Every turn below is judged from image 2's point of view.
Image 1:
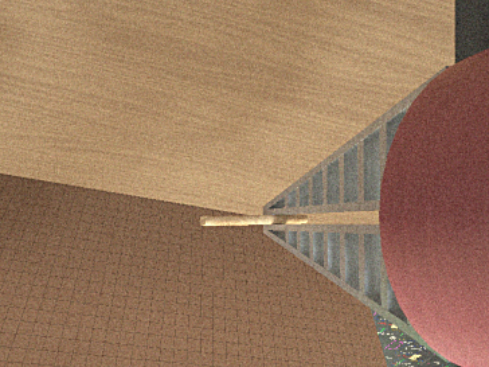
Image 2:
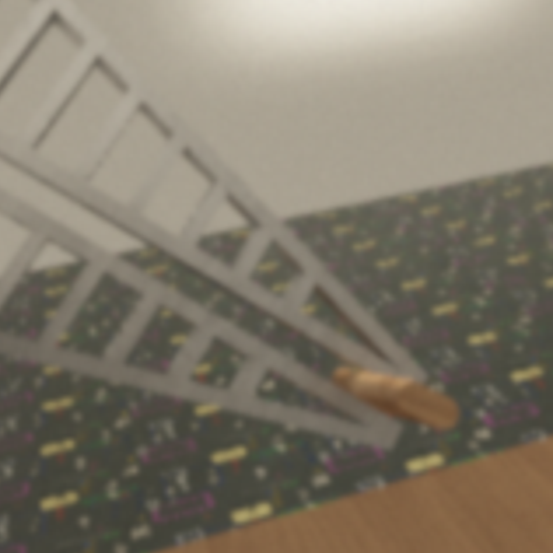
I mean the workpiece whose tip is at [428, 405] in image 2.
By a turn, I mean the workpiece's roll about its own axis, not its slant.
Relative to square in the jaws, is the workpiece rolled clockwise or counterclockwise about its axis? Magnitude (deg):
3° counterclockwise
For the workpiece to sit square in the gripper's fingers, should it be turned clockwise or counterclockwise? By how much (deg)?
3° clockwise
